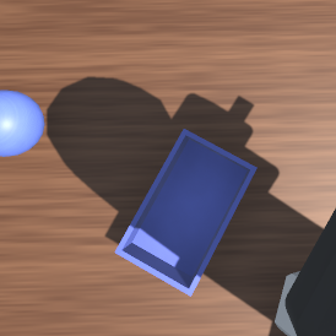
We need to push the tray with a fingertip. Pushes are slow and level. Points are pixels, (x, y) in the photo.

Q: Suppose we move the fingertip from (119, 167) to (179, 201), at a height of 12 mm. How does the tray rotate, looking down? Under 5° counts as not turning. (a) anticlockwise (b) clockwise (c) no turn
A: c
